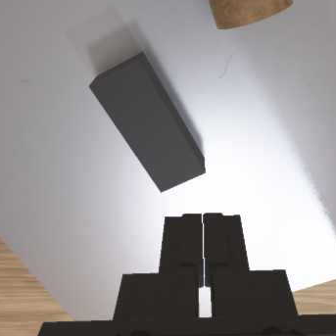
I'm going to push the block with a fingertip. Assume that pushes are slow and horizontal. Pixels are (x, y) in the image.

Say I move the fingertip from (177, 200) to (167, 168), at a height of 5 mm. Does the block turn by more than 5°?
No.
